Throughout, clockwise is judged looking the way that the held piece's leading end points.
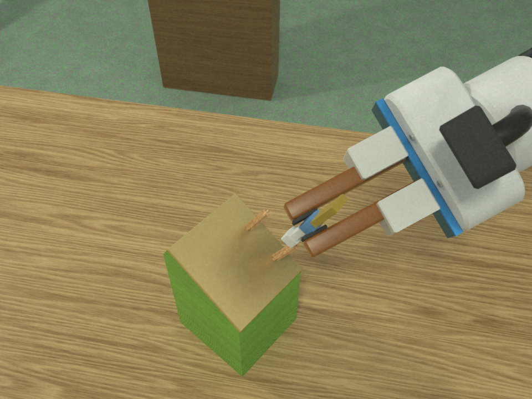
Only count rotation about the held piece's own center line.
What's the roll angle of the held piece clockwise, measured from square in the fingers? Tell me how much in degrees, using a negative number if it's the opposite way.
-21.1
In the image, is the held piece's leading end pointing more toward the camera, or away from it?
away
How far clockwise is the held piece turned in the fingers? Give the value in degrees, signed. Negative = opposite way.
-21.1
